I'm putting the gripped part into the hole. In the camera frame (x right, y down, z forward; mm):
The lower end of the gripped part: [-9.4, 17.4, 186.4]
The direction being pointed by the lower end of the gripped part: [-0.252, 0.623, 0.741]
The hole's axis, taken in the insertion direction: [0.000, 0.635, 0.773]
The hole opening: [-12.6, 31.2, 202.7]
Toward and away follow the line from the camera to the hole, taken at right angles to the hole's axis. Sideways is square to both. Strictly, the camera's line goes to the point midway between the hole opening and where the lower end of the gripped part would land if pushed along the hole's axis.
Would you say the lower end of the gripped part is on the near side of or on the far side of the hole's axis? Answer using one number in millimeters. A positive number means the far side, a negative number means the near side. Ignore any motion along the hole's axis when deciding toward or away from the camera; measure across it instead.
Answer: 0.0
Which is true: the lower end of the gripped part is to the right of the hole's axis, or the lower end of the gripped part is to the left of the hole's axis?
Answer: Right
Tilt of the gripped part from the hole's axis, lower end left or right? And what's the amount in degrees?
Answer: 15° left
